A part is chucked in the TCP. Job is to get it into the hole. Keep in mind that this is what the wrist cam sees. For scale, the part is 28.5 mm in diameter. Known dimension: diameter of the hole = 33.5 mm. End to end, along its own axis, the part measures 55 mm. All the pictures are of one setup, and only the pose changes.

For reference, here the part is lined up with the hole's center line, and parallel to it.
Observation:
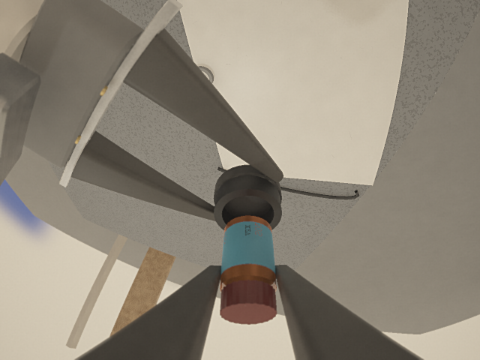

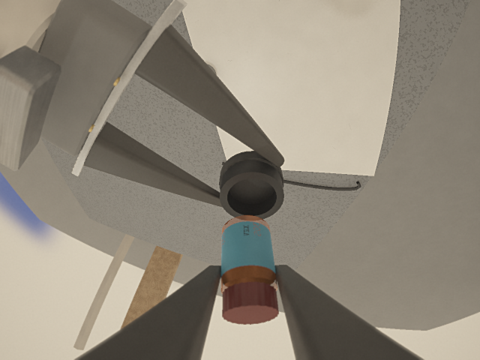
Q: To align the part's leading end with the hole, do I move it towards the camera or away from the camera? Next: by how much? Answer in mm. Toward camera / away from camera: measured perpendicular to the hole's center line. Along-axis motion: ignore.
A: towards, 1 mm
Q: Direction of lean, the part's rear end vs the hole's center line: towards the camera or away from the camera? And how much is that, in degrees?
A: away, 2.3 degrees
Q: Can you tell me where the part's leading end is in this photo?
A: (245, 228)
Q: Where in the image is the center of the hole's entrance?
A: (251, 198)
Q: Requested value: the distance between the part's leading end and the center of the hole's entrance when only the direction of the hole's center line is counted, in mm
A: 26 mm

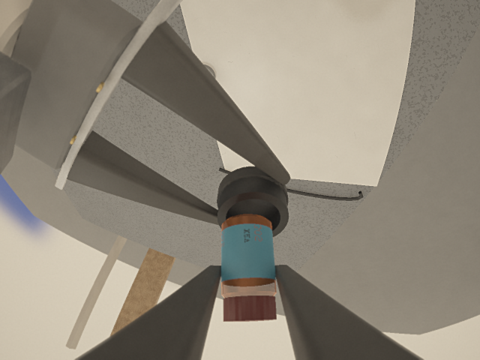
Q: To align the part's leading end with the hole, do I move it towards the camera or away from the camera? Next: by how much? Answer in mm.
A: away, 5 mm
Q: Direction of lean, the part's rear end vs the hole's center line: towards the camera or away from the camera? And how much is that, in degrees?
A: away, 20.4 degrees
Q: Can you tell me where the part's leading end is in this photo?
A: (246, 223)
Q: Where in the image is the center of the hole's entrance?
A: (253, 219)
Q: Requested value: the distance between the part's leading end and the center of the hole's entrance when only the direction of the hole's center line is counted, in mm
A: 8 mm

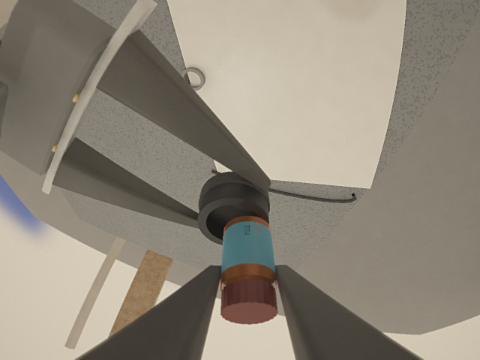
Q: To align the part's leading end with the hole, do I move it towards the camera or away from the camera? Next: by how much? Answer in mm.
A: towards, 2 mm
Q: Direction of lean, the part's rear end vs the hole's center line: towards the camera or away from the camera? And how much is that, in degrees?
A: towards, 1.0 degrees
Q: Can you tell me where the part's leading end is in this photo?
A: (247, 230)
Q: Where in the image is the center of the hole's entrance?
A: (233, 224)
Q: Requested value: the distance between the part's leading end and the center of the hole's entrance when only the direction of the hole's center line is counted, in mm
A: 3 mm

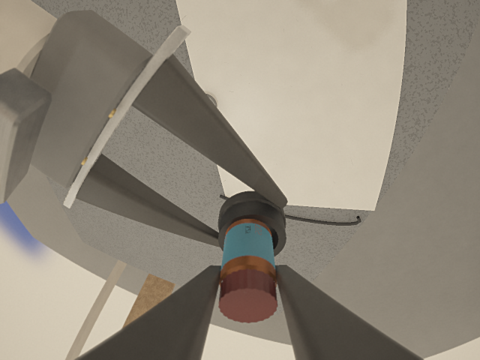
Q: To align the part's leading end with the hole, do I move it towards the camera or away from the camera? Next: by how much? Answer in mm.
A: away, 6 mm
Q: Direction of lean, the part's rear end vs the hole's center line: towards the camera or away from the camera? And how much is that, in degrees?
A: towards, 6.3 degrees
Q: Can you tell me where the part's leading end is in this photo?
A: (248, 236)
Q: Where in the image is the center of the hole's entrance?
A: (252, 241)
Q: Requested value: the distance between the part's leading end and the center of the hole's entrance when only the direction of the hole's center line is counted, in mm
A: 1 mm

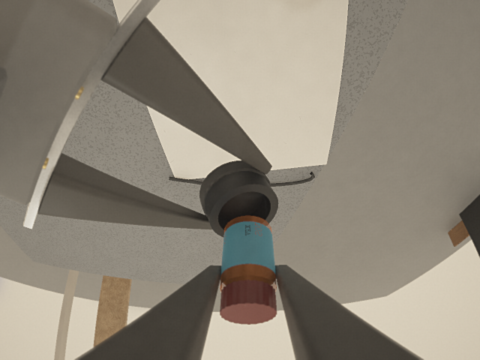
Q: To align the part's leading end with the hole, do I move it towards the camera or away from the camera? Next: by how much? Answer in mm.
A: towards, 7 mm
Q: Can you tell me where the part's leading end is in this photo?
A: (248, 229)
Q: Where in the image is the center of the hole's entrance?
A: (245, 213)
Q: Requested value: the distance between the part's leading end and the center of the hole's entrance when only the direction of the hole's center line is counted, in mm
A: 6 mm
